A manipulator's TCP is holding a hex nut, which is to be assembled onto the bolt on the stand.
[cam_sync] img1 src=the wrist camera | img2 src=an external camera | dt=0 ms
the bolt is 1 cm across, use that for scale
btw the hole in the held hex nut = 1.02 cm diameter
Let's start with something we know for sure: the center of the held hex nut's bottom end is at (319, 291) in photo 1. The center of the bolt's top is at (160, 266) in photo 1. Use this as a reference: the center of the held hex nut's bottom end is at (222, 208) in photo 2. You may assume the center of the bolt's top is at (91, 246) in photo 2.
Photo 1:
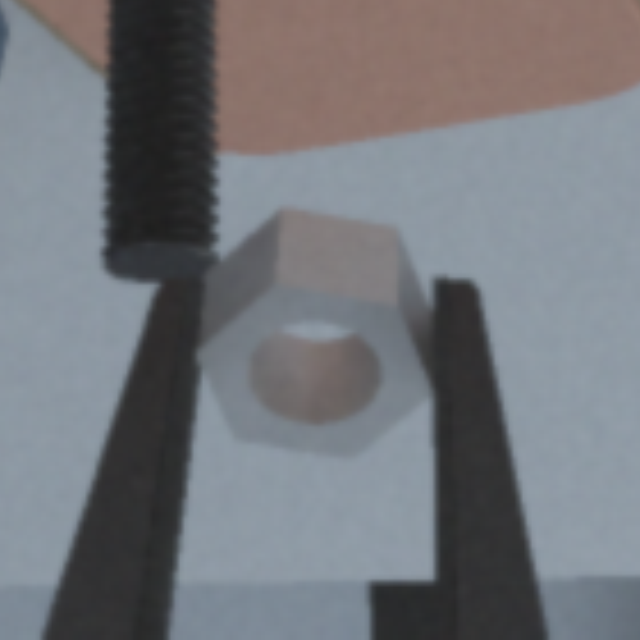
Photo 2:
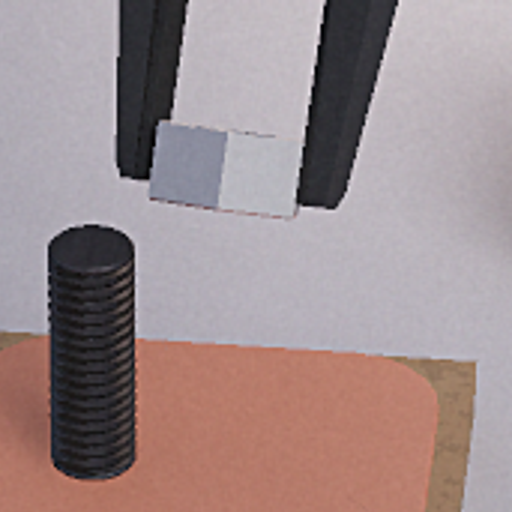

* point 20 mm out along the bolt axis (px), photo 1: (158, 530)
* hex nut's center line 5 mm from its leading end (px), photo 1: (316, 339)
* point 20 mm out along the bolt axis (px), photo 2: (89, 87)
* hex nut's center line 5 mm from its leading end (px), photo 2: (229, 163)
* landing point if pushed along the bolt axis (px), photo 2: (222, 244)
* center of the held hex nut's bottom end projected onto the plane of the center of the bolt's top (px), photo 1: (317, 233)

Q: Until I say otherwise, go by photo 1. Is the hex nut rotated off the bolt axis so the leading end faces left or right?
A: right

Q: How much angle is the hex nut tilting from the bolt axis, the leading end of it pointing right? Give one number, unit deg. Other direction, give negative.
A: 5

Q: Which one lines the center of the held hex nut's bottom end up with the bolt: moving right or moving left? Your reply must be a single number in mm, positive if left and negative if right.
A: 12.8

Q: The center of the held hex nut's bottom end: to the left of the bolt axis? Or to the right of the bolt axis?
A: right

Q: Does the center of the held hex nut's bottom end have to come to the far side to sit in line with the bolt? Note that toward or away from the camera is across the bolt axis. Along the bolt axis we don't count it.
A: yes

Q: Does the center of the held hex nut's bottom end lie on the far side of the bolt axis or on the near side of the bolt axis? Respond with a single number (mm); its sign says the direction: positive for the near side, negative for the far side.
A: 6.8

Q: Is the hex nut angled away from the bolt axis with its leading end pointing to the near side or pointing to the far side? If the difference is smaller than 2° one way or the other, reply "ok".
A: far side

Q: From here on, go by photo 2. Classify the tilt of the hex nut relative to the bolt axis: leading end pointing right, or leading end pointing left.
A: left
